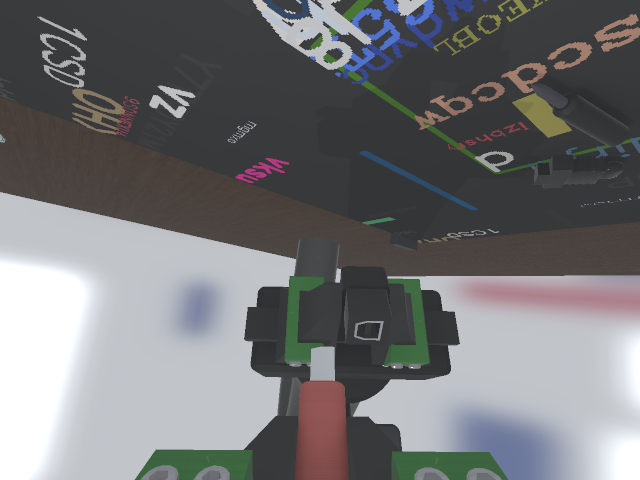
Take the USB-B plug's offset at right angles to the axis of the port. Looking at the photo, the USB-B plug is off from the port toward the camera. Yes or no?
Yes

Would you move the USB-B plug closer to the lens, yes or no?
No

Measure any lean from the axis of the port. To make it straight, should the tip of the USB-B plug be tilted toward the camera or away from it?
The tip should be tilted 5° away from the camera.

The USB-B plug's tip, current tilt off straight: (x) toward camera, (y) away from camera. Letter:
x

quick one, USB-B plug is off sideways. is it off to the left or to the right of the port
to the left

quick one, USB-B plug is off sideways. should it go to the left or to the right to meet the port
to the right

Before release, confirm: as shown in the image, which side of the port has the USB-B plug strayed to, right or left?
Left
